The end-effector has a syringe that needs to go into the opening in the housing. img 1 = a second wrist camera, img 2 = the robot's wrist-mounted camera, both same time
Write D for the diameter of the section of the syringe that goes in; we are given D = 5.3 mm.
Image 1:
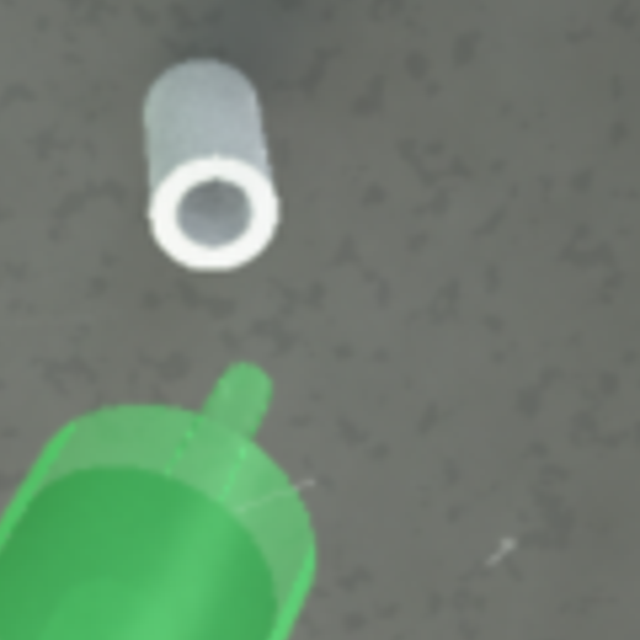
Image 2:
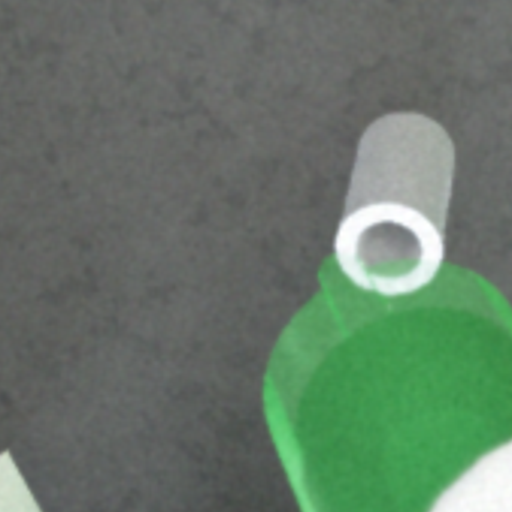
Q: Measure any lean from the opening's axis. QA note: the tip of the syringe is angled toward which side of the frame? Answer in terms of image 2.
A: Left
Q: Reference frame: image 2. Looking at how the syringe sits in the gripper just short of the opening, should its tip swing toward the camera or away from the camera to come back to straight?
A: Its tip should swing 9° toward the camera.
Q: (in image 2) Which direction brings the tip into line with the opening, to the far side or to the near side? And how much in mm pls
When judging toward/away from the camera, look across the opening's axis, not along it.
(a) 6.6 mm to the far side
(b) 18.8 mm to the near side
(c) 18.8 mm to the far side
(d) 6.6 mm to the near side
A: a
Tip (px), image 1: [247, 385]
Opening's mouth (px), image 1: [214, 213]
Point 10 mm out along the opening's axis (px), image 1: [221, 270]
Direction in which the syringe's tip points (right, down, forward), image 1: [0.33, -0.57, 0.75]
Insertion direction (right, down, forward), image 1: [-0.02, -0.56, 0.83]
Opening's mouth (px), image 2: [388, 249]
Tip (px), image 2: [340, 271]
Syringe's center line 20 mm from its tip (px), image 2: [396, 376]
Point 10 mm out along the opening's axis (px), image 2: [378, 303]
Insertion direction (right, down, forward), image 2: [0.03, -0.51, 0.86]
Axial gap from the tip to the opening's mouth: 15.8 mm
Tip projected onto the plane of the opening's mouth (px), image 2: [359, 186]
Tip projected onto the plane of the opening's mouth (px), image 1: [234, 289]
